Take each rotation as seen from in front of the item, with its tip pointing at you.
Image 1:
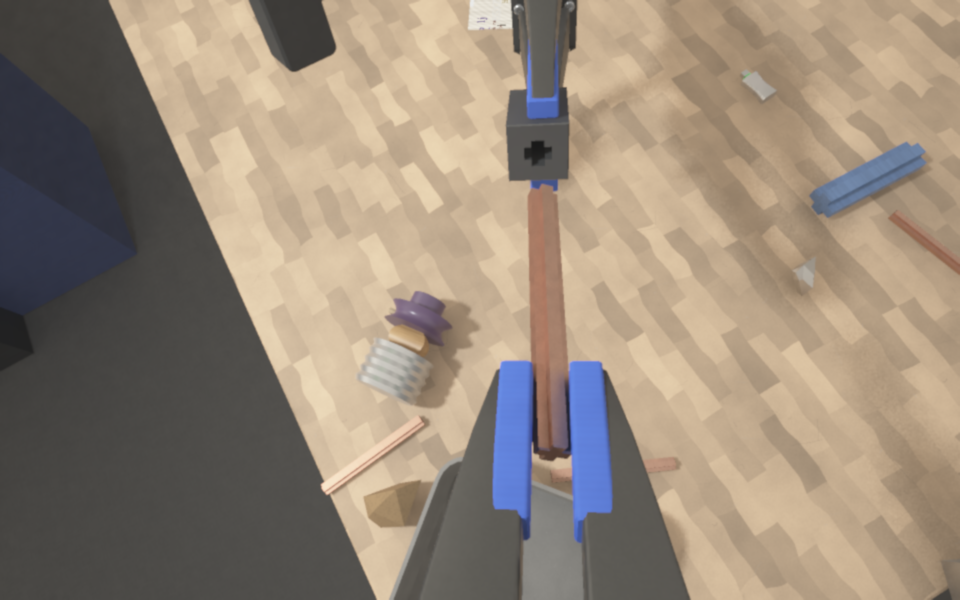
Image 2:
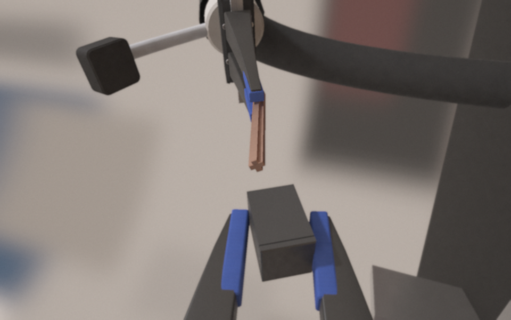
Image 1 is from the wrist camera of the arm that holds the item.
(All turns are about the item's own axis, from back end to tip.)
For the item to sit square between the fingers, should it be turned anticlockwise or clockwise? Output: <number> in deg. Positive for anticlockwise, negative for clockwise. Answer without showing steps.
-21.9
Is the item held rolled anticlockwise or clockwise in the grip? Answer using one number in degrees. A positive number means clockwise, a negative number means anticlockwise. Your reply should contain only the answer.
-21.9
